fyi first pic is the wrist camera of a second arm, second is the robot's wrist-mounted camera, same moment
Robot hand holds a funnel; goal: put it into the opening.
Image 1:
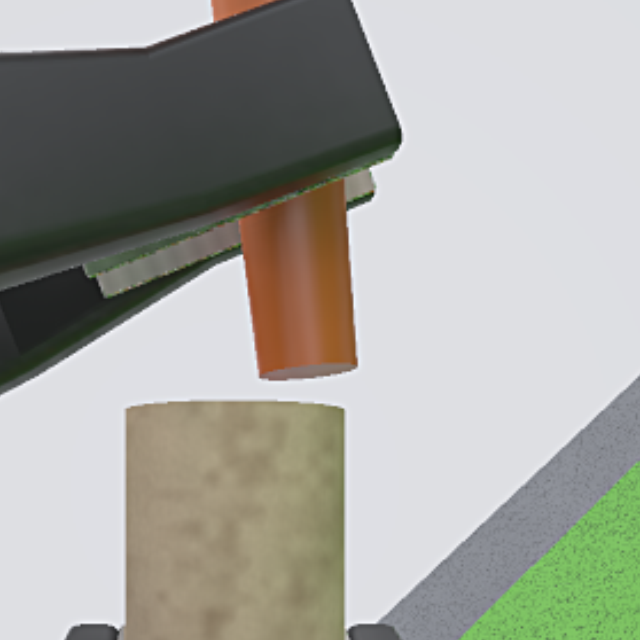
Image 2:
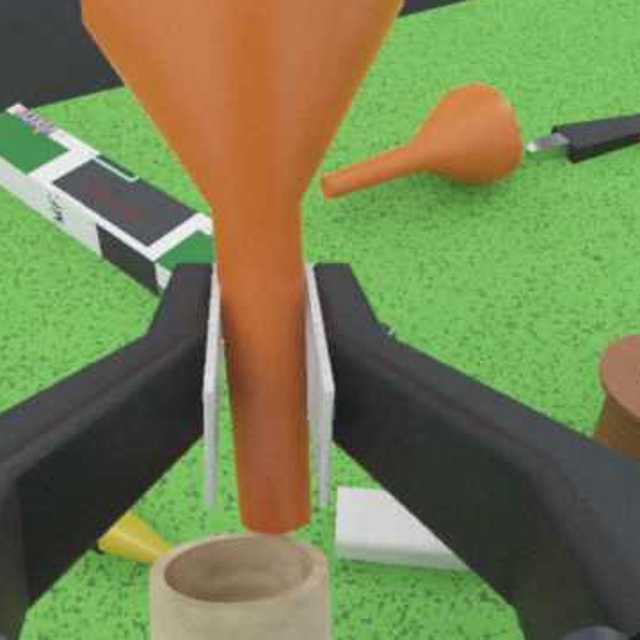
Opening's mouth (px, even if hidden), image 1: (235, 410)
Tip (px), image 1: (308, 372)
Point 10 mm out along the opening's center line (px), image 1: (235, 306)
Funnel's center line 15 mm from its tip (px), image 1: (291, 209)
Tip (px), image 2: (275, 516)
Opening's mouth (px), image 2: (238, 567)
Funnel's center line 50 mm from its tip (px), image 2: (250, 117)
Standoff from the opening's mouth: 0.003 m
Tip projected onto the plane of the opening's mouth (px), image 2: (277, 541)
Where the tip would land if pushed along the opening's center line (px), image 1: (308, 406)

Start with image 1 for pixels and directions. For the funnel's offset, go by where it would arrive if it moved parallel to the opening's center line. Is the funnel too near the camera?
Yes

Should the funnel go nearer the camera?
No

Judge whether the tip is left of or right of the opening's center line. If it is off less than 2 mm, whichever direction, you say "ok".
Right

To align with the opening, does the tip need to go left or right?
Left

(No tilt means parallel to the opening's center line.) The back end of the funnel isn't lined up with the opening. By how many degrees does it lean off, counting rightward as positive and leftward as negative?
-6°

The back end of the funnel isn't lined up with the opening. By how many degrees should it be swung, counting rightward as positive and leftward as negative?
+6°

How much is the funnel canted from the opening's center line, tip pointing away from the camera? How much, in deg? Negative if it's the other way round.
-1

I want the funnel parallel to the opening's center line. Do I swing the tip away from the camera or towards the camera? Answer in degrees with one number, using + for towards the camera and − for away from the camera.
-1

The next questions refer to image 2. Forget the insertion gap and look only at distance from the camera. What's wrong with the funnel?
Too far from the camera.

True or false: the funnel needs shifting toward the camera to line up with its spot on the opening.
True
